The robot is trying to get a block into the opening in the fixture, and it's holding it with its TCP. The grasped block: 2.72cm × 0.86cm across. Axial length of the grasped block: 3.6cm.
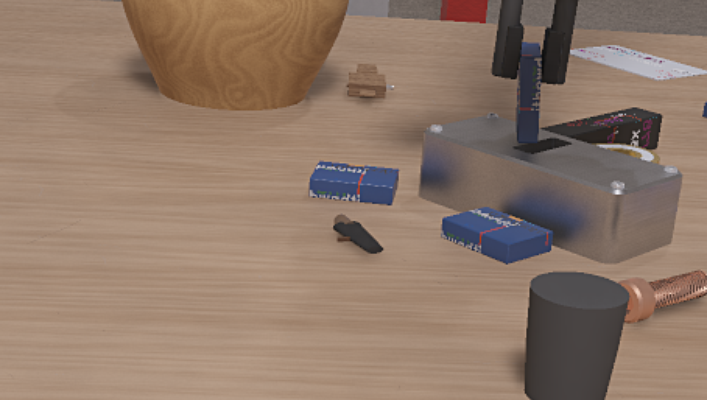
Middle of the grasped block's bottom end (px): [526, 133]
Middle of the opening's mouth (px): [542, 145]
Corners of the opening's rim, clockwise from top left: [510, 147], [553, 137], [574, 143], [531, 154]
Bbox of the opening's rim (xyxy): [510, 137, 574, 154]
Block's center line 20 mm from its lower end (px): [528, 87]
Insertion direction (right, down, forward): [-0.07, 0.91, 0.42]
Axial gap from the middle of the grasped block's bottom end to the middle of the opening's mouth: 2.8 mm
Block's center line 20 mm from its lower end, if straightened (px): [532, 87]

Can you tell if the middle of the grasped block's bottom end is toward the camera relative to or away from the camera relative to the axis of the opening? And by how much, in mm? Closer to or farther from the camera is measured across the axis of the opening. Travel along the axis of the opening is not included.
Unclear from this view: probably between 3.0 mm away and 14.0 mm away. A closer look or another angle would help.

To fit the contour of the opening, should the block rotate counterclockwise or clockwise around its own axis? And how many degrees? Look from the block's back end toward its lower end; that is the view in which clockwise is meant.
Clockwise, 40°

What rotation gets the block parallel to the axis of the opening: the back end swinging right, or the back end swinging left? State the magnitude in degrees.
Right, 4°

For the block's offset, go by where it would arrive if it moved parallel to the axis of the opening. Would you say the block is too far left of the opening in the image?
Yes

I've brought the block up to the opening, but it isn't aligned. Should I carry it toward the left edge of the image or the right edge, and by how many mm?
The right edge, 7.4 mm
